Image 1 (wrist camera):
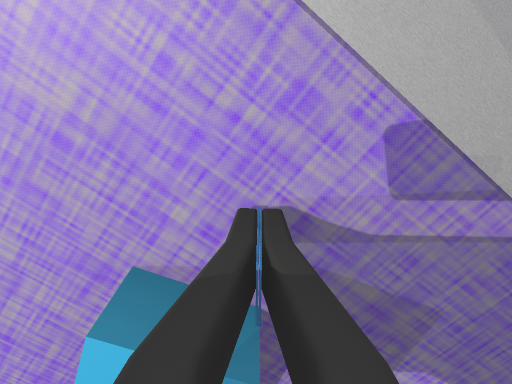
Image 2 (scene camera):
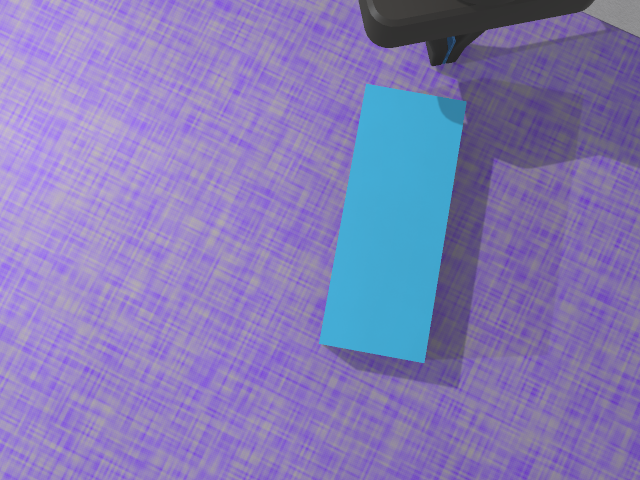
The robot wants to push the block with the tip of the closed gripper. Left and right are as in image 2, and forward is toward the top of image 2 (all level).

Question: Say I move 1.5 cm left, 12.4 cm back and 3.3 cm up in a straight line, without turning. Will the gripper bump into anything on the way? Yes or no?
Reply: Yes
